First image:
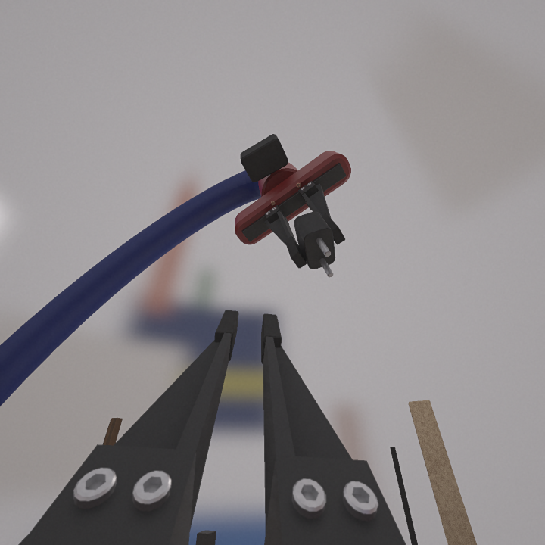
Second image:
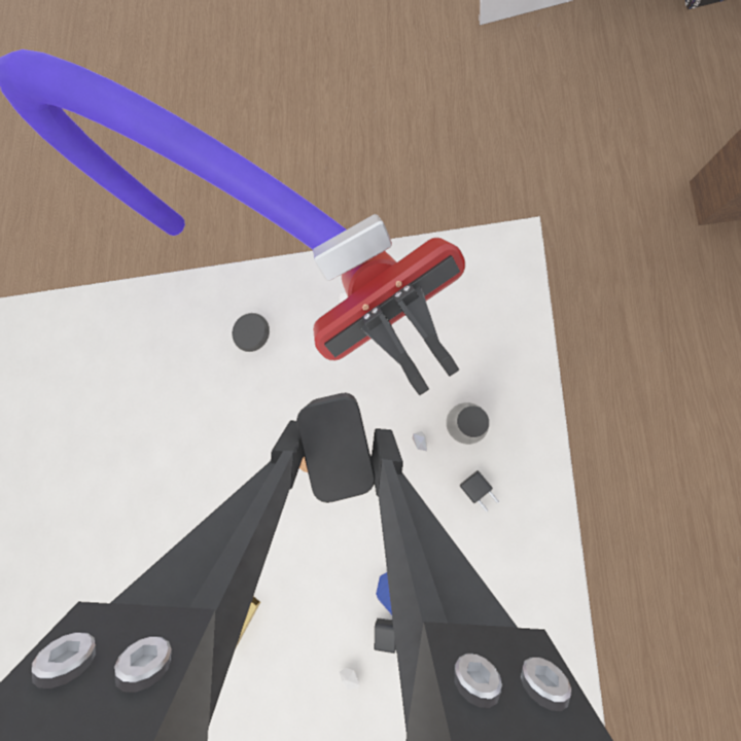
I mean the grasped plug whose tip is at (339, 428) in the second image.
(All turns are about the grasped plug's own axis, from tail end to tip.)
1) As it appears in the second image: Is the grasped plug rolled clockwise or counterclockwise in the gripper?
counterclockwise
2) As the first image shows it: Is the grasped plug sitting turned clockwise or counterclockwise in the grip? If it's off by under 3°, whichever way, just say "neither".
clockwise
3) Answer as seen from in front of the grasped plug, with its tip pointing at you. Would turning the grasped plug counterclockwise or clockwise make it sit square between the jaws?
counterclockwise
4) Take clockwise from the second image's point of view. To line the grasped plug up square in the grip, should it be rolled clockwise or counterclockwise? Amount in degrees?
19° clockwise
